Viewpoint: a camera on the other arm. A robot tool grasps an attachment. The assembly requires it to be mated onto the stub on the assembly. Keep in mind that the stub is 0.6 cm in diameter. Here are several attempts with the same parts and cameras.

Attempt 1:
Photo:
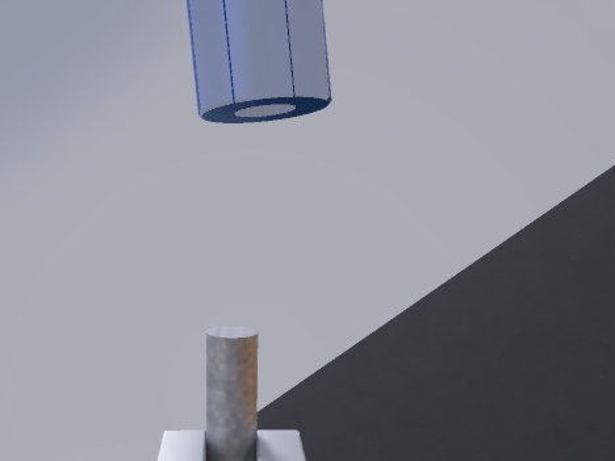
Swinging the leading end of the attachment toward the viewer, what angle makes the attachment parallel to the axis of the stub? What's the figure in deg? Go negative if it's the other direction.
-10

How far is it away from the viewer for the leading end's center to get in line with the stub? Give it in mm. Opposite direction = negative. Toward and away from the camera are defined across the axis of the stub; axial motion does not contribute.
3.6
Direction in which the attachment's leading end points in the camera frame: [0.10, 0.99, 0.12]

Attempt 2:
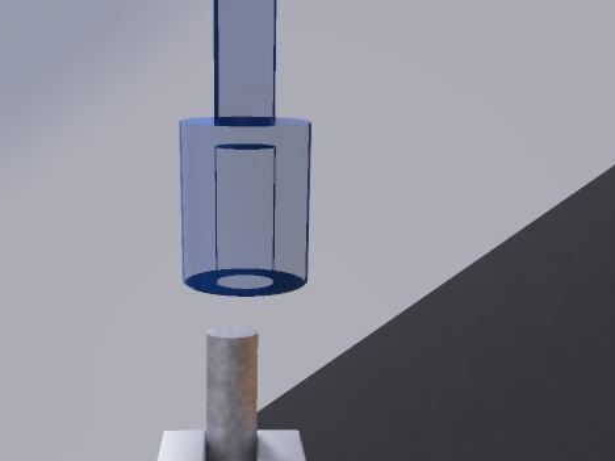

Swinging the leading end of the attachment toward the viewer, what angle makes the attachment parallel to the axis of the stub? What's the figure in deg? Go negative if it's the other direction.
3

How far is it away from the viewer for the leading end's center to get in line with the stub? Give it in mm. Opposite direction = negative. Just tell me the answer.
1.8
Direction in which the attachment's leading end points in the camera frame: [0.00, 0.94, 0.35]

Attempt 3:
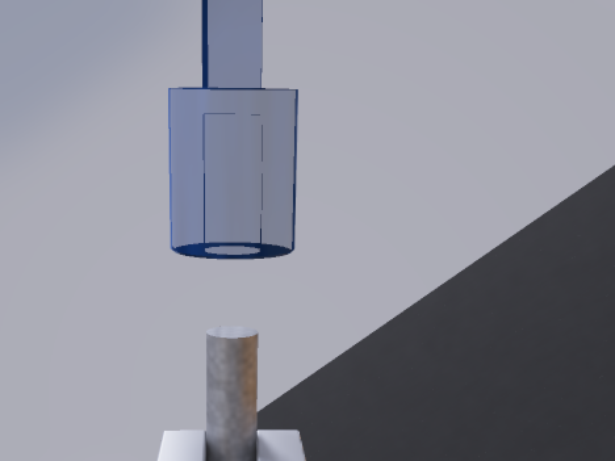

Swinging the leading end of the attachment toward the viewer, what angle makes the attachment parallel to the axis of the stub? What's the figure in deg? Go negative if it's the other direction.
0

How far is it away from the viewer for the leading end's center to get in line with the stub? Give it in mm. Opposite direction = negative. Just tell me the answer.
0.0
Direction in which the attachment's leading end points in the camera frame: [-0.01, 0.96, 0.29]

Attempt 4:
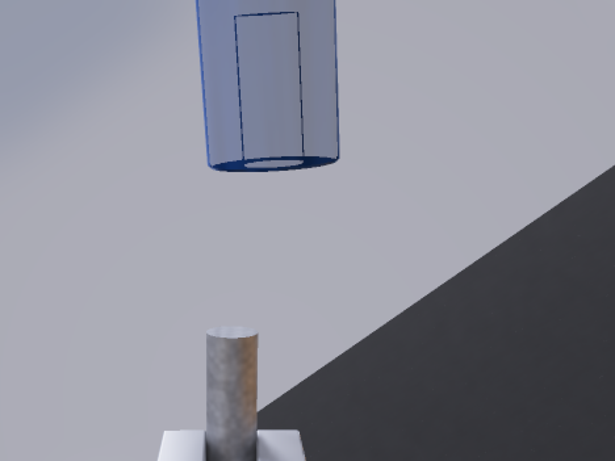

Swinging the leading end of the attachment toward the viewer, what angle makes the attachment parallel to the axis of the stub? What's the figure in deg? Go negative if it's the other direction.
3

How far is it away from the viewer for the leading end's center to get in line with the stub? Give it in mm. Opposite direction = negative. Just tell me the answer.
4.0
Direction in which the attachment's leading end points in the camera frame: [0.06, 0.94, 0.34]

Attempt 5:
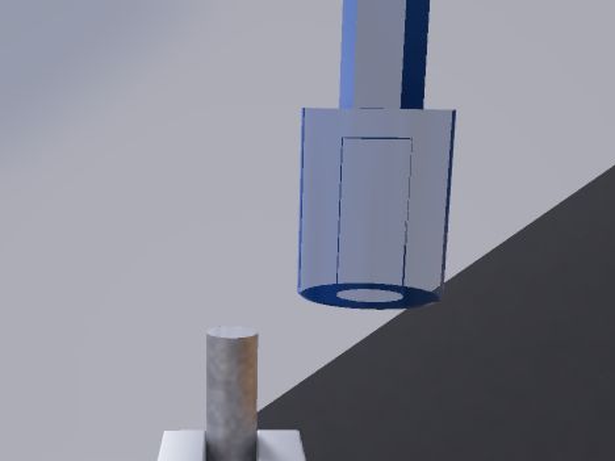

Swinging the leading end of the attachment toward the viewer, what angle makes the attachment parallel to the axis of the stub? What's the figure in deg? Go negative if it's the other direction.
0

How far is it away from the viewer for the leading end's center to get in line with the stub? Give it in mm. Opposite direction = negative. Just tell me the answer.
15.6
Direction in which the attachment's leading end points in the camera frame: [-0.01, 0.96, 0.29]

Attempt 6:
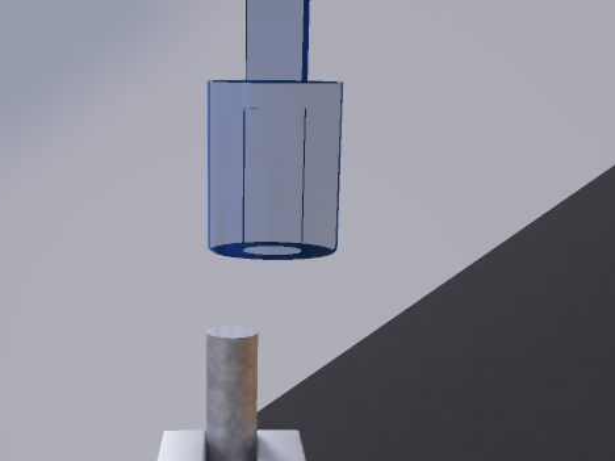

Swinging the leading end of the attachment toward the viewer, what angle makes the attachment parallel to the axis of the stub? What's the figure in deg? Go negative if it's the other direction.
0

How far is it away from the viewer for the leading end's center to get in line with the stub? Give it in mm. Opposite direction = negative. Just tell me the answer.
4.3
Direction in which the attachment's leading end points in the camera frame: [-0.01, 0.96, 0.29]

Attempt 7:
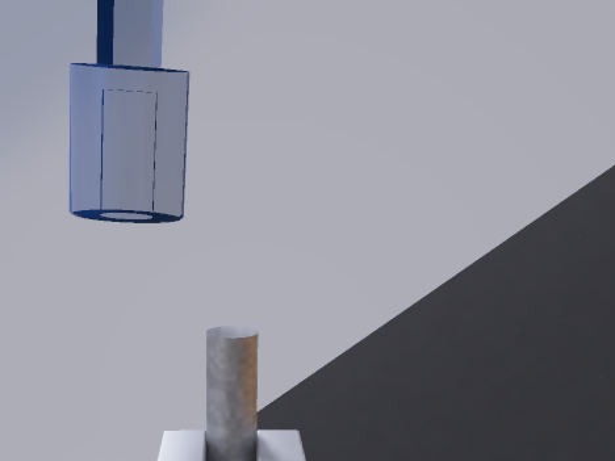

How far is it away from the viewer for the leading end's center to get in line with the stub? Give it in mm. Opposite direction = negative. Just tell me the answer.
-12.2
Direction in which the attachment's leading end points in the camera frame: [-0.06, 0.96, 0.29]
